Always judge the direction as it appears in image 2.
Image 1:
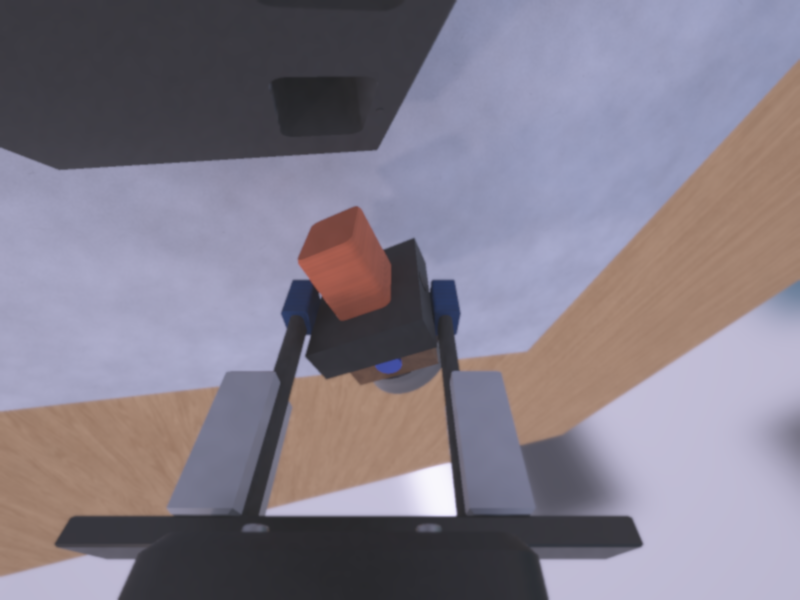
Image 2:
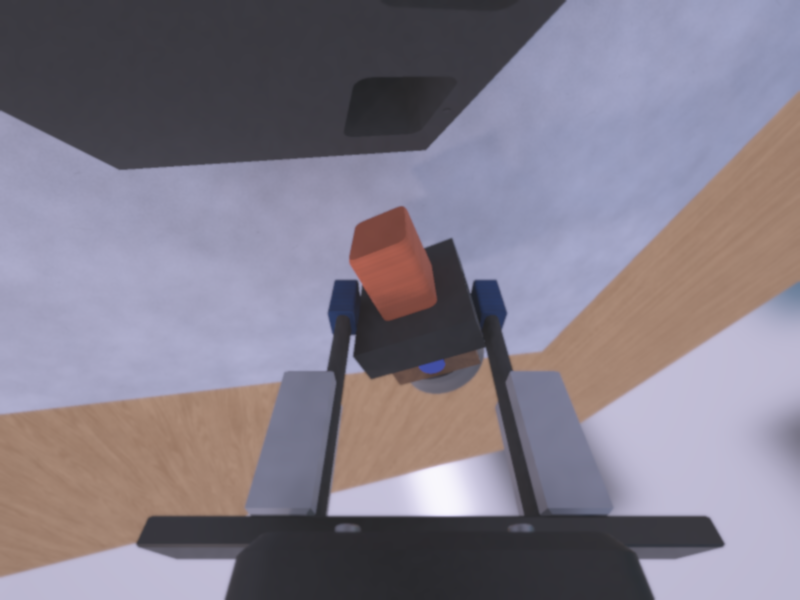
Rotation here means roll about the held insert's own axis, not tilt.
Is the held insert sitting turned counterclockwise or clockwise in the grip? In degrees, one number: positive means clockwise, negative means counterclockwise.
-1
